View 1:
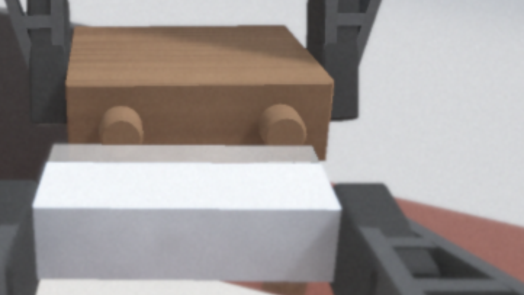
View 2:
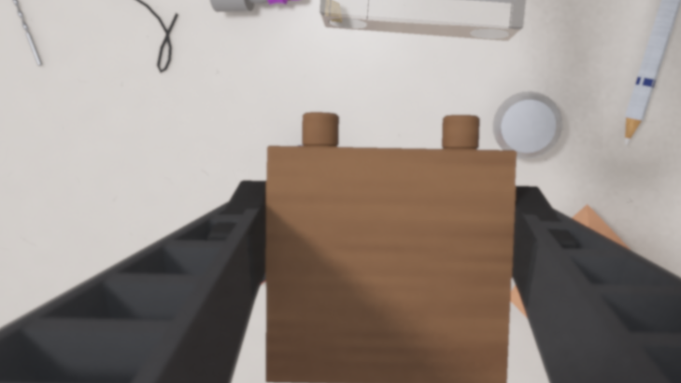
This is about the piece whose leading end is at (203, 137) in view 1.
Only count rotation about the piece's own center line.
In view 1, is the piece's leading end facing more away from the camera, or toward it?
toward
